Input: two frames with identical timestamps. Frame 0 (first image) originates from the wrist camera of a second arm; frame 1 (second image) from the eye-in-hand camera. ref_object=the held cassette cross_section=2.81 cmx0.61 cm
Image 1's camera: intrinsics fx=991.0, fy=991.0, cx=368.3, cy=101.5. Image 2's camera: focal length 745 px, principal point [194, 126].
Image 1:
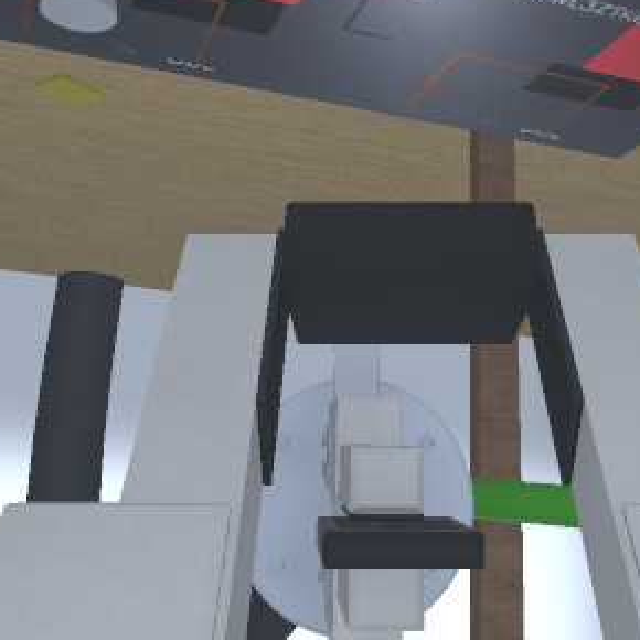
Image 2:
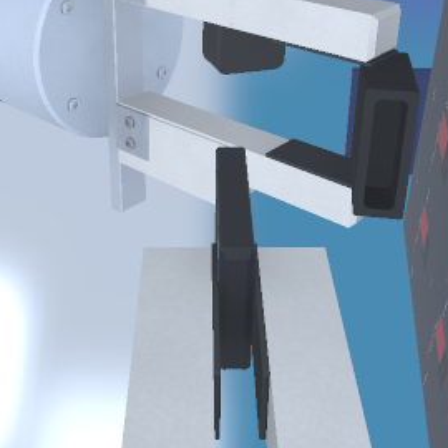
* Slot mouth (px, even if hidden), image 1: [404, 305]
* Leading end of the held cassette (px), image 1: [404, 551]
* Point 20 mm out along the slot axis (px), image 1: [400, 337]
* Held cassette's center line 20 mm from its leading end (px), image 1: [392, 539]
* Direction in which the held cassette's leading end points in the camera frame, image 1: [0.08, -0.32, -0.94]
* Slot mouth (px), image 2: [385, 156]
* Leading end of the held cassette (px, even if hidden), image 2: [229, 199]
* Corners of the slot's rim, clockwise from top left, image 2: [375, 98], [408, 101], [394, 210], [362, 207]
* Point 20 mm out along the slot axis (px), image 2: [390, 196]
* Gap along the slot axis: 28.4 mm
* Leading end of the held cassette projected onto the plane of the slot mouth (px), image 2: [243, 143]
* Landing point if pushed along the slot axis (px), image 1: [411, 538]
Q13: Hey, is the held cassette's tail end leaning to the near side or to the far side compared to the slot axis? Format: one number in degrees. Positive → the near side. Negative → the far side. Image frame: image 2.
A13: -5
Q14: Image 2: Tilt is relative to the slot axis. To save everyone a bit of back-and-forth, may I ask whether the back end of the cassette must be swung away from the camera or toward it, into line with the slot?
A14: Toward
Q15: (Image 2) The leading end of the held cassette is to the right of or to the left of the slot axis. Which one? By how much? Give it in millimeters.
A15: 34.7 mm left
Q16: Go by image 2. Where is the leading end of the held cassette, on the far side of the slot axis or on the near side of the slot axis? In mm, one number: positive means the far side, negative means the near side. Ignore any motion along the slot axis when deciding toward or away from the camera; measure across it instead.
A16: -1.2
